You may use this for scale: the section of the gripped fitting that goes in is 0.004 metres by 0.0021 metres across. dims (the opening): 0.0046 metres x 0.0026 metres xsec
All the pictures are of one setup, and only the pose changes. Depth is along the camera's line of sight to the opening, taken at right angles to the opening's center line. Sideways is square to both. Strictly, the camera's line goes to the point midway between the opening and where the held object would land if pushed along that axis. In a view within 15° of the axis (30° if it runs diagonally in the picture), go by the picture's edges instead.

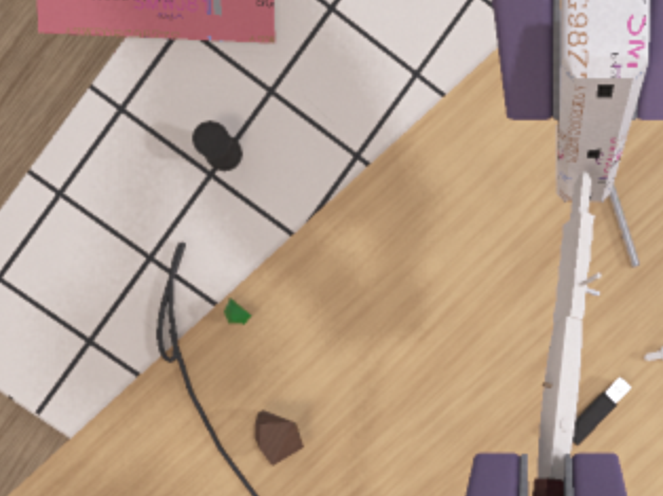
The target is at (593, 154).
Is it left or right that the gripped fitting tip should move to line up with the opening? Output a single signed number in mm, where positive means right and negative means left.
2
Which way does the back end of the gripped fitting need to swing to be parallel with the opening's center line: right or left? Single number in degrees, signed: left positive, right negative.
-5
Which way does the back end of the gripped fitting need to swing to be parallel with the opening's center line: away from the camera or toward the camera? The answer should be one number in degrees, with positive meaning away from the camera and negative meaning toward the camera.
10
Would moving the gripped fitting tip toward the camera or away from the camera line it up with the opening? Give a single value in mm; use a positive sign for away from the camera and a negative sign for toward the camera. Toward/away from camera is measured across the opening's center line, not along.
0
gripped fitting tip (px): (583, 174)

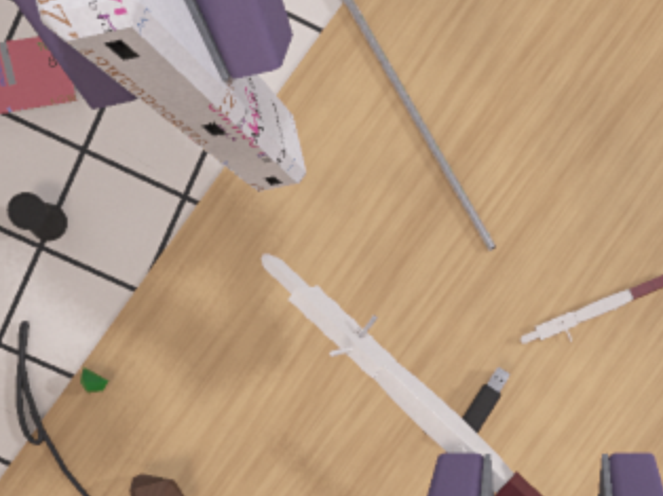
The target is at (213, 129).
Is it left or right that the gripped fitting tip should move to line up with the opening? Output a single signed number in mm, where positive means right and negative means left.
-4
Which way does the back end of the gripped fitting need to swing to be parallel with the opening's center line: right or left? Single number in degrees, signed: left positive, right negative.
32
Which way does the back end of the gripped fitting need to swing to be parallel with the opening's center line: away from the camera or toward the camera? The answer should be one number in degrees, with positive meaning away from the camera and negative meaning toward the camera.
14
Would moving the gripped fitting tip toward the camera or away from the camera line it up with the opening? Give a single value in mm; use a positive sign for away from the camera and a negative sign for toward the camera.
-2
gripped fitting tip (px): (265, 256)

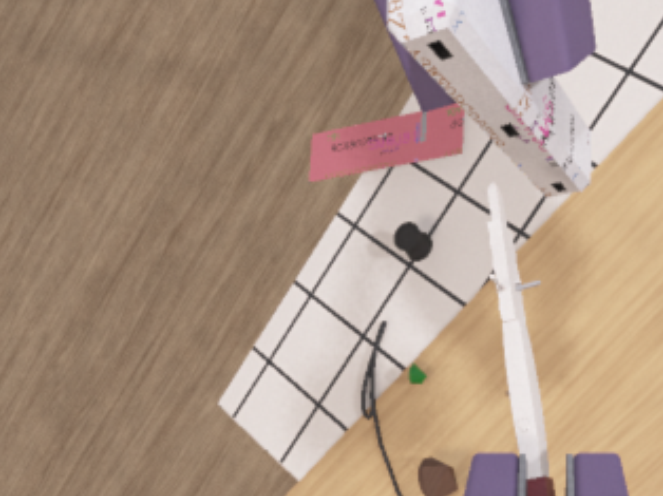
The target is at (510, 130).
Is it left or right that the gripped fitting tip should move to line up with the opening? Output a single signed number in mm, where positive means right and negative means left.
3
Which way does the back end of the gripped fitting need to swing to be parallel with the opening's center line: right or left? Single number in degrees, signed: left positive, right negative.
9
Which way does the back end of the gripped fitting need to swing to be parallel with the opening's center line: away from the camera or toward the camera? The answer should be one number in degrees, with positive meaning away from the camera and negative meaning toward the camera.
6
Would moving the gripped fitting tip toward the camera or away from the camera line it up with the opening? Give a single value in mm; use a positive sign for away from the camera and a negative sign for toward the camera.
-2
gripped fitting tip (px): (493, 185)

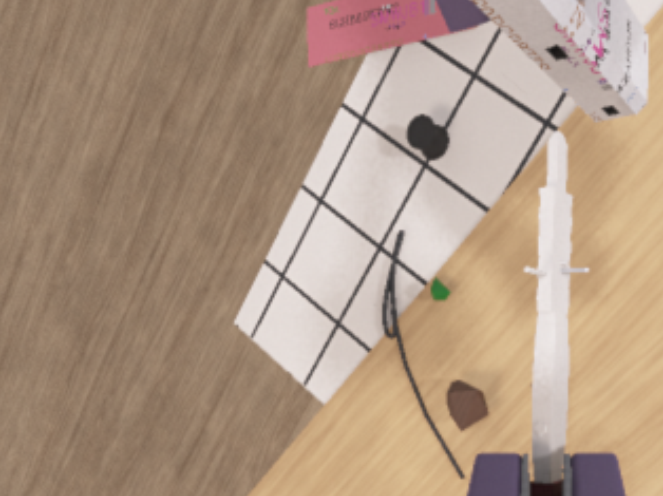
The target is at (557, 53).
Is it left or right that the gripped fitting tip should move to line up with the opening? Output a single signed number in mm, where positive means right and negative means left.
0
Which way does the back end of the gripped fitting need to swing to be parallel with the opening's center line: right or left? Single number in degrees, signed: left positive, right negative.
-2
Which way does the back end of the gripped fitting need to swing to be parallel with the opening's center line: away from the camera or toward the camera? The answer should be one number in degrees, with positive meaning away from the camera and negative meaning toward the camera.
-3
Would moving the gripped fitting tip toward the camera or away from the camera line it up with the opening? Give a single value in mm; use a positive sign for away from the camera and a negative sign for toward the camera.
-3
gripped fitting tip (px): (558, 133)

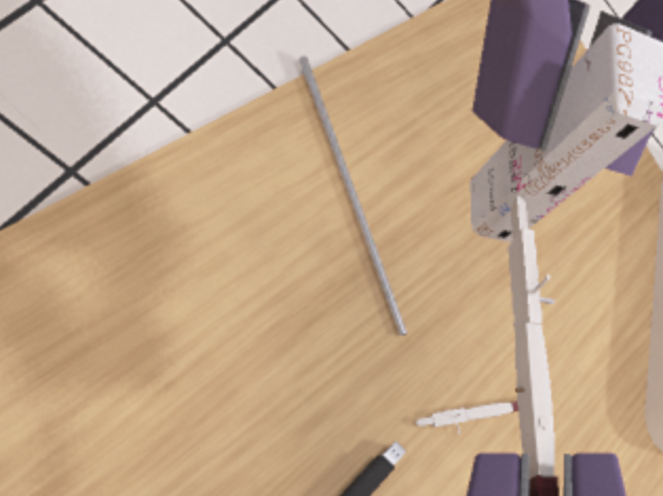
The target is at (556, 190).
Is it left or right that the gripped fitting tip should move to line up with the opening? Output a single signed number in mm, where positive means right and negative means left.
9
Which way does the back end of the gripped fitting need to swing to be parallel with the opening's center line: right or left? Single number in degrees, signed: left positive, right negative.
3
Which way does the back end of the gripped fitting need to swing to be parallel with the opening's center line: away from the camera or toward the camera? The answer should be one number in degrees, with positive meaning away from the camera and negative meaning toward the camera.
10
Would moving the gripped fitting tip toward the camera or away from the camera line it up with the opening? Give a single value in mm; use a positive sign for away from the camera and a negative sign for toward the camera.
6
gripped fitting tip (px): (517, 199)

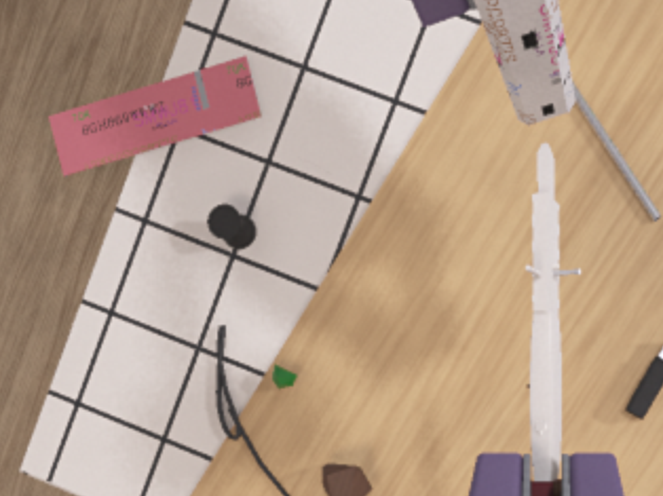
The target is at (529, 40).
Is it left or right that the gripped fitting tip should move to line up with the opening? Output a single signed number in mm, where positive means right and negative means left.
2
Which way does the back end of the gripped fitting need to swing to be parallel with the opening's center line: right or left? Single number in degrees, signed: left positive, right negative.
-15
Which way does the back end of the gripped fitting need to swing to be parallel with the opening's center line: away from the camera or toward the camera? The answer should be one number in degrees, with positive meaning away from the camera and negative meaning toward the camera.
-1
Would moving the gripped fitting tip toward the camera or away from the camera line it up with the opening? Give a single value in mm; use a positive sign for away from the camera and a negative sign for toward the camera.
-3
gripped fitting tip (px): (545, 145)
